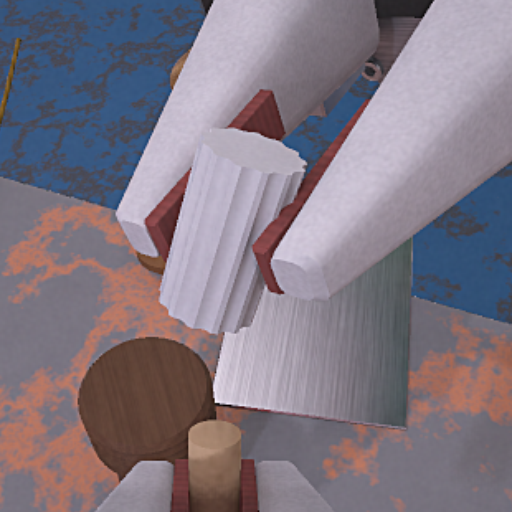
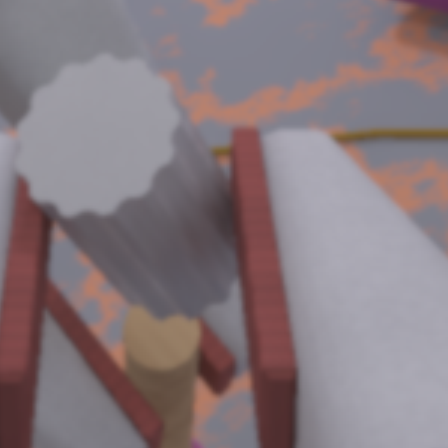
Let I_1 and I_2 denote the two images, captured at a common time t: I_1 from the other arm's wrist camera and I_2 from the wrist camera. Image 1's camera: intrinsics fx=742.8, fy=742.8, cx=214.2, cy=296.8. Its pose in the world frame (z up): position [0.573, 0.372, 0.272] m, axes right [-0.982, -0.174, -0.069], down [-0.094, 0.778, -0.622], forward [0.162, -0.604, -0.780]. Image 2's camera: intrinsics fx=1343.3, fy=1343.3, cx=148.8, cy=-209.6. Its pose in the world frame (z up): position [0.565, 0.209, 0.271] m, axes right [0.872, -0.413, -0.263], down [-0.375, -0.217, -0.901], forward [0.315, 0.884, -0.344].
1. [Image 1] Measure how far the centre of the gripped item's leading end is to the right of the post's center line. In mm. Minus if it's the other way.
-1.1
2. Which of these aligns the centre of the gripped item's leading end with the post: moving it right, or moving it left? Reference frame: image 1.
right
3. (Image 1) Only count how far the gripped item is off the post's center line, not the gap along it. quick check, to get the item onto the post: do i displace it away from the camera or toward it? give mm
toward the camera, 1.2 mm
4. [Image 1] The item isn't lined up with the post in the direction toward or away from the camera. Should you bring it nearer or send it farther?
Nearer
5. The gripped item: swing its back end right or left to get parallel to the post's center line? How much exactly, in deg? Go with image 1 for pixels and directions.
15 degrees left
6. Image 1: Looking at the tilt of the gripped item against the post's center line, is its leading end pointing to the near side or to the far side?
far side
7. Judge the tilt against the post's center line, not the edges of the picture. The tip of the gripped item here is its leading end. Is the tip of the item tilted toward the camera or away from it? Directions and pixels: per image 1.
away
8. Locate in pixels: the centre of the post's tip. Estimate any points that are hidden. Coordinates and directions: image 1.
(214, 434)
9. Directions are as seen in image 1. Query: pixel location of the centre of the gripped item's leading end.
(206, 304)
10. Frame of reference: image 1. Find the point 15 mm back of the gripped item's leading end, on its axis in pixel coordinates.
(235, 211)
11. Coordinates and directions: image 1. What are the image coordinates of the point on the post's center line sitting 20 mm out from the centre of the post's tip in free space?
(214, 312)
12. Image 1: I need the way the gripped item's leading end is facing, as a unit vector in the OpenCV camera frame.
[-0.26, 0.82, 0.51]
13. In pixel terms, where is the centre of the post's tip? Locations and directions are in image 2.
(161, 330)
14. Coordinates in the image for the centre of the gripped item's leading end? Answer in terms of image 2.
(180, 245)
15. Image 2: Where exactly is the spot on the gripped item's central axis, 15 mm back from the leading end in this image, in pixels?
(129, 178)
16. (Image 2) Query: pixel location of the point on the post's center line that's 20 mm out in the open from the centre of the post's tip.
(162, 246)
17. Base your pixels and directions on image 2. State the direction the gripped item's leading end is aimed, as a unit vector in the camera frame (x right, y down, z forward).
[0.30, 0.62, 0.72]
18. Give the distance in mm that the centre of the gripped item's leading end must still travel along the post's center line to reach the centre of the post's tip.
20.7 mm
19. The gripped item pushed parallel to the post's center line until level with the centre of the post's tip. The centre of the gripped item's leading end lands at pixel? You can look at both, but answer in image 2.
(177, 332)
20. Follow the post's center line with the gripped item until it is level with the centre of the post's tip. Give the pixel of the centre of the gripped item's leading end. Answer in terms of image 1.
(207, 429)
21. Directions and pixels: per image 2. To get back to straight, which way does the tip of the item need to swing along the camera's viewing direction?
Toward the camera
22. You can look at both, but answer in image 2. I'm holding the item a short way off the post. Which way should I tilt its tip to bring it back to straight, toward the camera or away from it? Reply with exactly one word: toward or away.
toward
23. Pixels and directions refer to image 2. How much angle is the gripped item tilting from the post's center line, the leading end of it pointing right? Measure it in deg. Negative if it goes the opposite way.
+17
